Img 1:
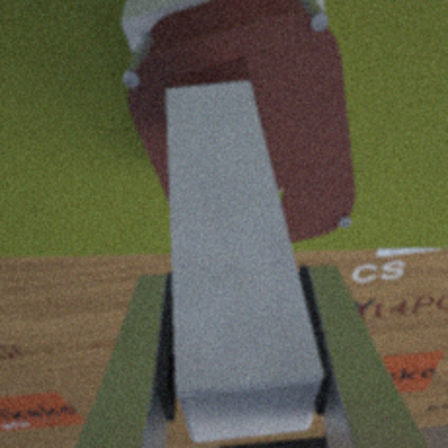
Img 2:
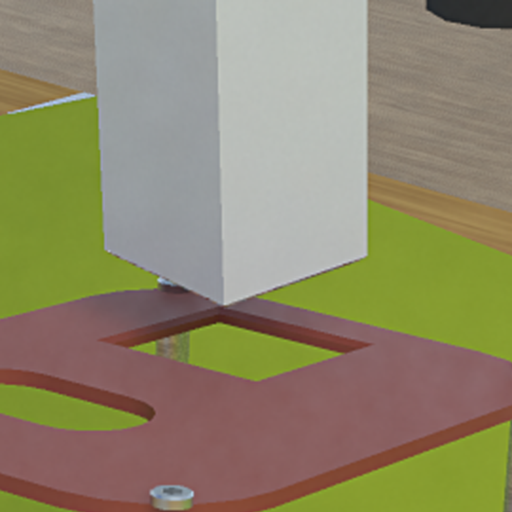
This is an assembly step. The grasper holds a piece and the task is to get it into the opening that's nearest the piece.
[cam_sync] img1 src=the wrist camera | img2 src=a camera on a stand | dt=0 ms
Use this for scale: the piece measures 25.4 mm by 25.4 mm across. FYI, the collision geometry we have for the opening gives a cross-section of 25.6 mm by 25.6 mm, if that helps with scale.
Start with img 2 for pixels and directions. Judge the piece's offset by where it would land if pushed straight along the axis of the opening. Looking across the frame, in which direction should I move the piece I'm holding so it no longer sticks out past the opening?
To the right.
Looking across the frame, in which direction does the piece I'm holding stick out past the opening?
To the left.
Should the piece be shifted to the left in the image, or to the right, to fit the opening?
It should be shifted to the right.
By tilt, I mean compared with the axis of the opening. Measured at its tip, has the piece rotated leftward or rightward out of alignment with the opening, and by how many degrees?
Rightward, 4°
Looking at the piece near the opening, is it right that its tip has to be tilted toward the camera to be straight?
Yes
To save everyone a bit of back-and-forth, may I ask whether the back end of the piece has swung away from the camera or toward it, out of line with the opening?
Toward
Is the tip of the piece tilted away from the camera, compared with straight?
Yes
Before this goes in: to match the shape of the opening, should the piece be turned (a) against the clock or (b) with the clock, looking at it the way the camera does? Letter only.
a
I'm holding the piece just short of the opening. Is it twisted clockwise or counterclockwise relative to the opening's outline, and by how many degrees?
Clockwise, 13 degrees.
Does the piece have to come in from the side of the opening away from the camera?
Yes
